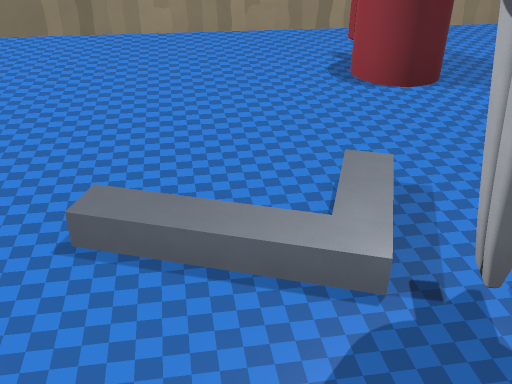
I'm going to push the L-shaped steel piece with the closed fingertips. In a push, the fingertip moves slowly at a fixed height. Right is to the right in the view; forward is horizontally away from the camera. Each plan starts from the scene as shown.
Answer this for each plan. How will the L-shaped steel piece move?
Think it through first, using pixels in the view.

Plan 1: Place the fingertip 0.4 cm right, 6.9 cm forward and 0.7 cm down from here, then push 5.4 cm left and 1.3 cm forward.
Center of mass: [276, 221]
Path: [442, 203] to [339, 191]
Looking along the push, its line passes 4.6 cm right of the center of mass.
Pushing on the right turns it counterclockwise.
Answer: It slides, and turns counterclockwise by about 15° (seen from above).

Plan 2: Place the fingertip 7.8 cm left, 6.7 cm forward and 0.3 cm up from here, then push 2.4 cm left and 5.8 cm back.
Center of mass: [276, 221]
Path: [291, 188] to [243, 254]
Looking along the push, its line passes 0.2 cm right of the center of mass.
That leaves almost no lever to turn it.
Answer: It slides along with almost no turn.
